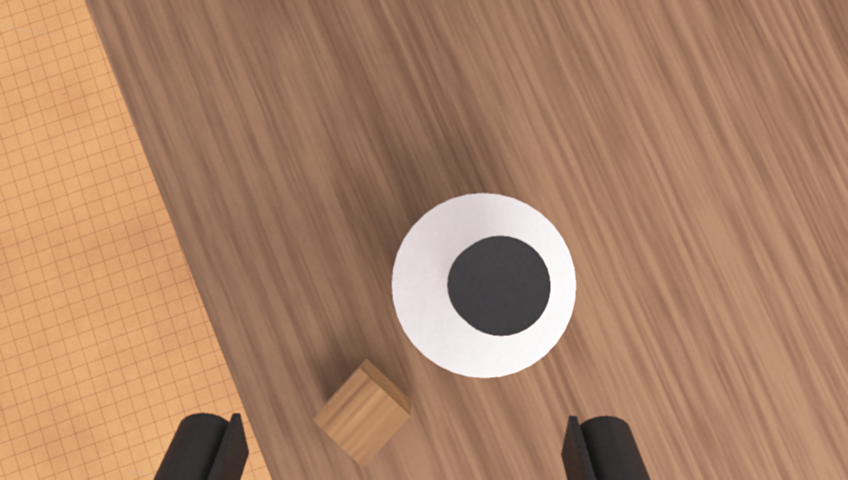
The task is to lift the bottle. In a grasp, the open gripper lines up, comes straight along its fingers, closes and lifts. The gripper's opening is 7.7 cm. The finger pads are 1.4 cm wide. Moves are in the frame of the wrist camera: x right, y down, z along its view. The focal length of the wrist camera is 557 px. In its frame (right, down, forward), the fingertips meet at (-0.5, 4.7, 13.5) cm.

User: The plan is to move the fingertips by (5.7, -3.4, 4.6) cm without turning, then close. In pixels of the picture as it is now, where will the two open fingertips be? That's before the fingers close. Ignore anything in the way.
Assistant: (467, 277) and (704, 279)

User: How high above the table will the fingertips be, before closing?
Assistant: 11.4 cm

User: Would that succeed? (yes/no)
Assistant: no
